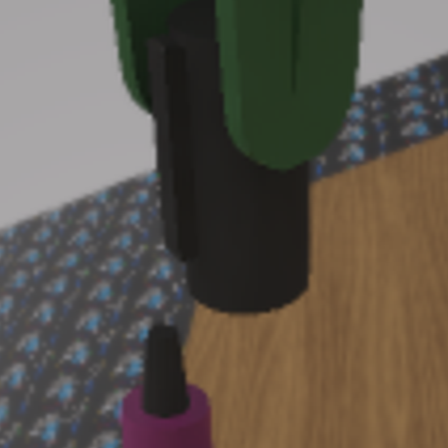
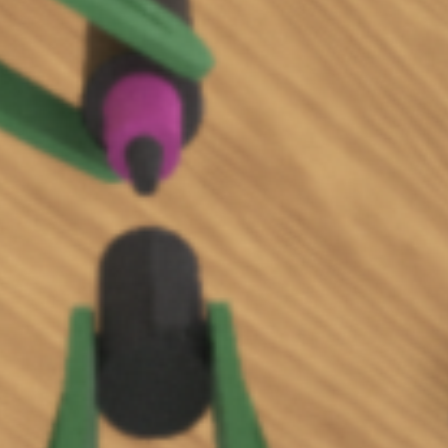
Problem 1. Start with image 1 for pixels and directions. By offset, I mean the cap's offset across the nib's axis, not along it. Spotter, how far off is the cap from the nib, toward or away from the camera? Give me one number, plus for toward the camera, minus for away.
-9 mm

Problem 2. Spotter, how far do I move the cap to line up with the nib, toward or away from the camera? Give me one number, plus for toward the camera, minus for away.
+9 mm

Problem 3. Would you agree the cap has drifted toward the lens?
No

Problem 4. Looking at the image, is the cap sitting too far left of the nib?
No

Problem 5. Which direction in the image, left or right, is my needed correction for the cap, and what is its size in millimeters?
Left, 10 mm
